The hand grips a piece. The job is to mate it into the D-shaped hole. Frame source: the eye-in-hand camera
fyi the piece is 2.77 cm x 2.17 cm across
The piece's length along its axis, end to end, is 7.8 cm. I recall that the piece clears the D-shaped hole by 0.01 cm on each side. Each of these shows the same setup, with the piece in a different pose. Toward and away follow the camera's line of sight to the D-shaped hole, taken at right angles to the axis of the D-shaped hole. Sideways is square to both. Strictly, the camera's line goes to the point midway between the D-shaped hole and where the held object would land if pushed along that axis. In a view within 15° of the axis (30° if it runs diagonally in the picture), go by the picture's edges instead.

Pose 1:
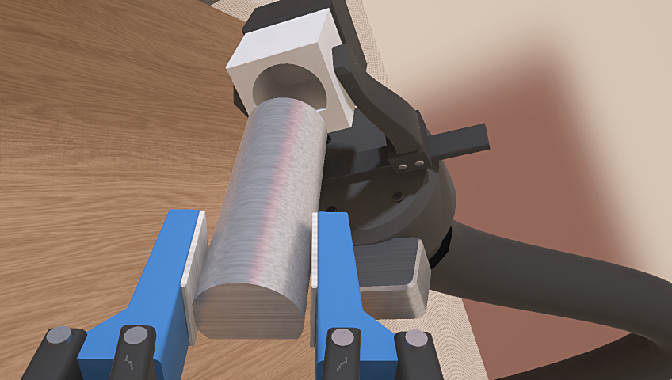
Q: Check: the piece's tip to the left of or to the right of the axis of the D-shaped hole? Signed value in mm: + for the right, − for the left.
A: 3
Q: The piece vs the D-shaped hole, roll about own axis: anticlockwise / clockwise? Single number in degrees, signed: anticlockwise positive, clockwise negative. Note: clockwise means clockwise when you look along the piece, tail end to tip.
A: -15
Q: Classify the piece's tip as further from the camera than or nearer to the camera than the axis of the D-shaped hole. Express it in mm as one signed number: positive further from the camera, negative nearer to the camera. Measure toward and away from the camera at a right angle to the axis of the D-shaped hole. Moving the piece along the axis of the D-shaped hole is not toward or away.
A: 0

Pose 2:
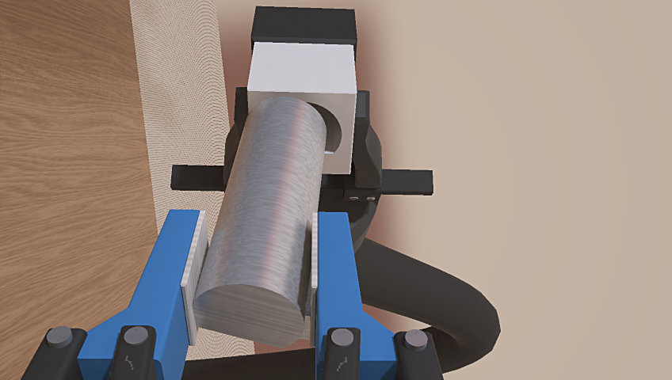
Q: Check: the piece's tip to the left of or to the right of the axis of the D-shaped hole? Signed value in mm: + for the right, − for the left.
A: -5
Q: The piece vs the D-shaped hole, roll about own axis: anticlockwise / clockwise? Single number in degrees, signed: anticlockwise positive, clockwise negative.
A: -18
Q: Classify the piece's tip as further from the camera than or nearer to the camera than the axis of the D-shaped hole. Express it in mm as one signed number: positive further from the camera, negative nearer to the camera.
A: -3

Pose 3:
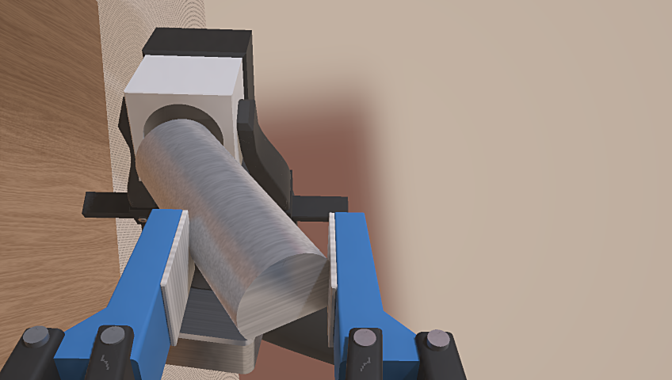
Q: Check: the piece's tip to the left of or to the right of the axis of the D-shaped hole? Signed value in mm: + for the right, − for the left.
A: 0
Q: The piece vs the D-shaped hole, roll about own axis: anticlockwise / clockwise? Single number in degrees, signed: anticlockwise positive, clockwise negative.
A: 0
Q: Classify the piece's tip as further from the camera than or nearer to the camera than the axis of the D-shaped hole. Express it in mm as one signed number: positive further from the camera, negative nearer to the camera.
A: 0

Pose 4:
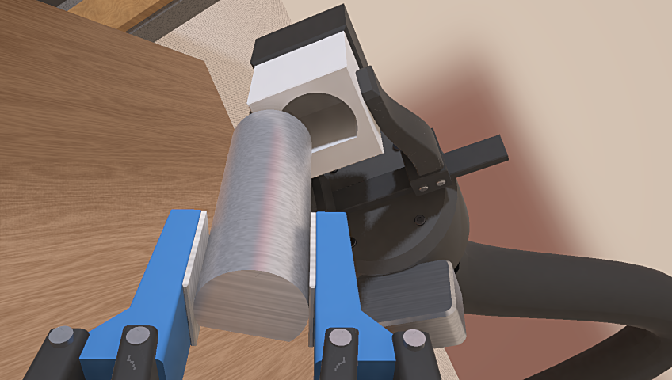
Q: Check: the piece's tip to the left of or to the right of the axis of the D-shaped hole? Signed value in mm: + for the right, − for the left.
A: -15
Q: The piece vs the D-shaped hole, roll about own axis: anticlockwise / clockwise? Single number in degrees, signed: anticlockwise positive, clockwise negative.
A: -38
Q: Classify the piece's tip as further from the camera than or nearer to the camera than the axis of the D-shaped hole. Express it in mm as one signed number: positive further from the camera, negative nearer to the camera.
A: 7

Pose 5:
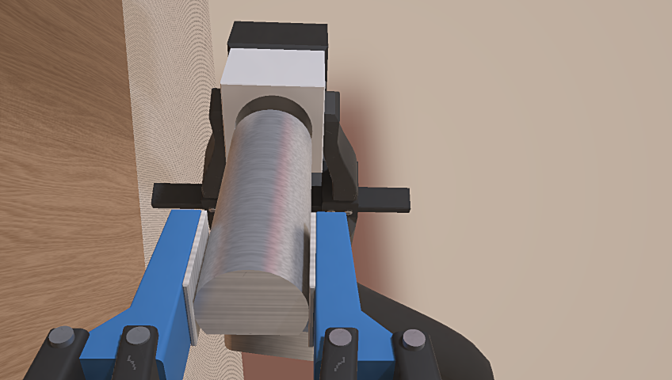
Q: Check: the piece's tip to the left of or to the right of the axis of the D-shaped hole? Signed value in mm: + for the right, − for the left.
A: 0
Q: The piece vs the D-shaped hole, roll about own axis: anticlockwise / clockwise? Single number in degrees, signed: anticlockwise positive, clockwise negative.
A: 0
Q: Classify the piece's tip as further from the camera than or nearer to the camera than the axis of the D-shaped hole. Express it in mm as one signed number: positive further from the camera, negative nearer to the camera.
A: 0
